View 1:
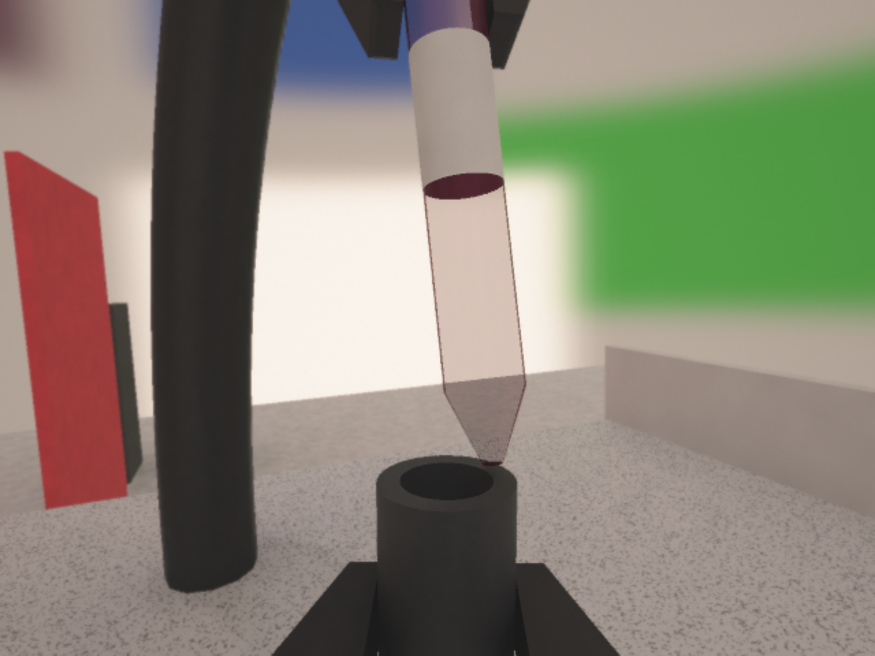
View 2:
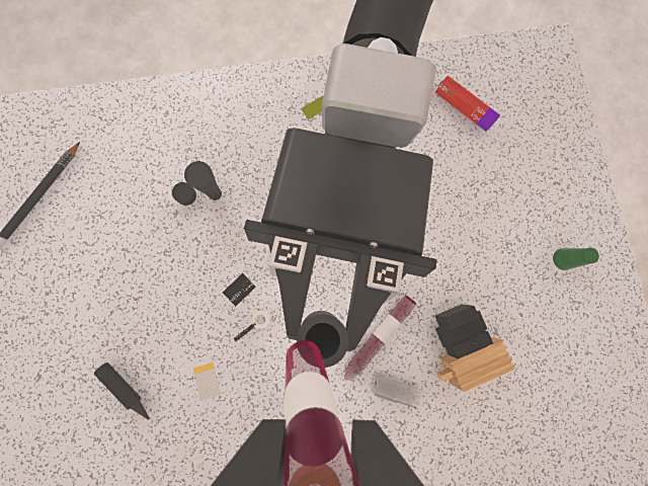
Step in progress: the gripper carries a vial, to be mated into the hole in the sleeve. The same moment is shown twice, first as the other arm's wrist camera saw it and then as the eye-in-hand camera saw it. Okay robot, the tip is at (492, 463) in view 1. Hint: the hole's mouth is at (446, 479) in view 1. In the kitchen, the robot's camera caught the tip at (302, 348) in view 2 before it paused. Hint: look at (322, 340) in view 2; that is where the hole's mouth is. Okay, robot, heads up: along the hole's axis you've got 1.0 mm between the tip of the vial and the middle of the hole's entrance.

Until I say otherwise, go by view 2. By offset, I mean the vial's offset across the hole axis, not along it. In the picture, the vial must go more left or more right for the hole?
More right
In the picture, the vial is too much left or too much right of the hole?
Too much left
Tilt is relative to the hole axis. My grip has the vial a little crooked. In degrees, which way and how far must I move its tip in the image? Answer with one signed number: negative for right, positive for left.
-4°
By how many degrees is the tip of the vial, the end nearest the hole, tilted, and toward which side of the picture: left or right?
4° to the left
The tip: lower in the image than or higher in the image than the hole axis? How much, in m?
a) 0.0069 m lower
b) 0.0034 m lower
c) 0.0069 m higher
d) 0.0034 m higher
b
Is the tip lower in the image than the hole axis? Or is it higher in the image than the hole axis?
Lower
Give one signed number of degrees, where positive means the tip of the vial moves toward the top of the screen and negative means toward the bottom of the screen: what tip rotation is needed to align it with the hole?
-9
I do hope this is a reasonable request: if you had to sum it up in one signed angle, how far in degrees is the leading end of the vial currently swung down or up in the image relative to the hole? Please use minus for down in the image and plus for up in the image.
+9°
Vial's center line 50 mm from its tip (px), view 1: (463, 188)
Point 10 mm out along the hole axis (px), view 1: (446, 421)
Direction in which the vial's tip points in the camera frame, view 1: [0.10, 0.99, -0.04]
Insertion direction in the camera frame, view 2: [-0.02, 0.14, 0.99]
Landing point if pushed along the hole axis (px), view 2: (302, 348)
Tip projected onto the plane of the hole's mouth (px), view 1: (492, 468)
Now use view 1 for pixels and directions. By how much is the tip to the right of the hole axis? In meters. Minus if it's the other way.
0.0080
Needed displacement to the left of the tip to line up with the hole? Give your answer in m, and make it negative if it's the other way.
0.0080
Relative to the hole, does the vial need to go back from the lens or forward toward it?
Forward toward the lens, 5.5 mm.
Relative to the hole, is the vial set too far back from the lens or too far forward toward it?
Too far back from the lens, 5.5 mm.
